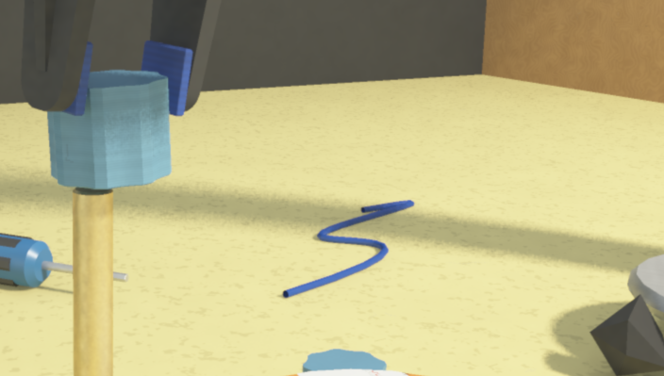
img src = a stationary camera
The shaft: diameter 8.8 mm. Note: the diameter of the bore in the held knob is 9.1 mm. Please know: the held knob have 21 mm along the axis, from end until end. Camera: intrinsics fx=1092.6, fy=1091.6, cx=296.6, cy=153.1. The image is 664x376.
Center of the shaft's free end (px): [92, 188]
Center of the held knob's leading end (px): [111, 175]
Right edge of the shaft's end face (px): [110, 188]
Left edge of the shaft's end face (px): [74, 188]
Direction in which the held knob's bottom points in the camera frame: [0.02, 0.98, 0.22]
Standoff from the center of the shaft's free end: 2.6 mm
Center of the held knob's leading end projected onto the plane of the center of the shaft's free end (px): [111, 186]
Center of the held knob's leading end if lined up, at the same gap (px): [92, 176]
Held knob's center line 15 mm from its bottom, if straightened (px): [111, 107]
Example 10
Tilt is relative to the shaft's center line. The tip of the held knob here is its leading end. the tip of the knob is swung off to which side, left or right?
right
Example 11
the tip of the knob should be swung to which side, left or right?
left
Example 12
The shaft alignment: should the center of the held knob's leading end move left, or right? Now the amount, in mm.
4.1 mm left
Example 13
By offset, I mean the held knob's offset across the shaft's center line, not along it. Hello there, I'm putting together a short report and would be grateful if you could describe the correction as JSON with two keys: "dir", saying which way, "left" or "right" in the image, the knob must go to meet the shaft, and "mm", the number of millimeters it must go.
{"dir": "left", "mm": 4.1}
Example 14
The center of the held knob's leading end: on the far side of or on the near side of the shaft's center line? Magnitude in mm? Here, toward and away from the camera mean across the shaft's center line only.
1.7 mm to the far side
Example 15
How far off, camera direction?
1.7 mm too far from the camera.
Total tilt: 3 degrees
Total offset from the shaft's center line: 4.4 mm
